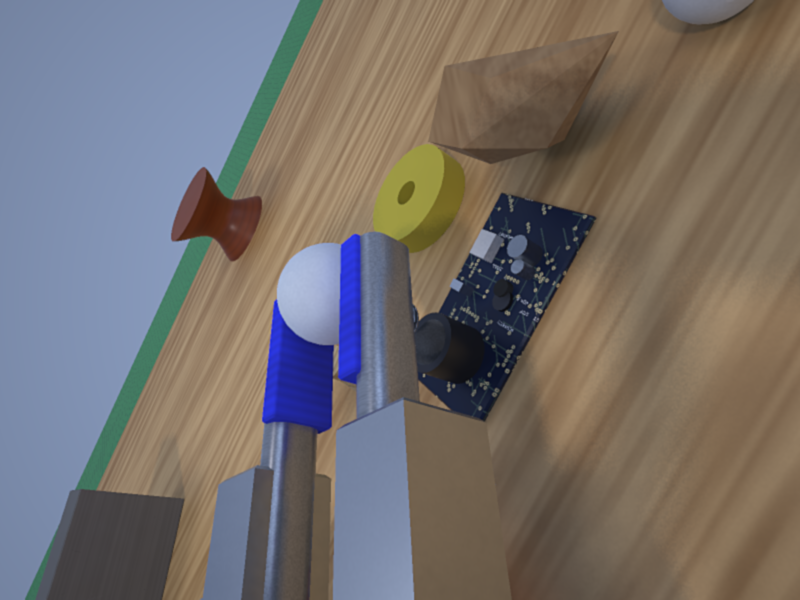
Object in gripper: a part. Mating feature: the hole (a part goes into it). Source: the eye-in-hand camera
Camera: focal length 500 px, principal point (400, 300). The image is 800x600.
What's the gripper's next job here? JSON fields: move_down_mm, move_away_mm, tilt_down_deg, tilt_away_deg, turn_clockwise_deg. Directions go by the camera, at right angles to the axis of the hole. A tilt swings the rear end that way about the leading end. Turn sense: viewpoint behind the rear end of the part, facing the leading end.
{"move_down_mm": 2.5, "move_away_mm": -1.8, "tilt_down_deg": 0, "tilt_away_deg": 13, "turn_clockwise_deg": 0}
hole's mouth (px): (428, 342)
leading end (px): (401, 322)
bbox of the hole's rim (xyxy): [412, 319, 445, 365]
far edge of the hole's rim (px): (414, 336)
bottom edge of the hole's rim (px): (419, 364)
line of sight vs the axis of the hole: 50.0°
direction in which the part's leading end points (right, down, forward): [0.61, 0.27, 0.74]
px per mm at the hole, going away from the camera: 2.1
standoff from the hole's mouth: 11.0 mm
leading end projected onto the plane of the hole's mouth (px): (427, 333)
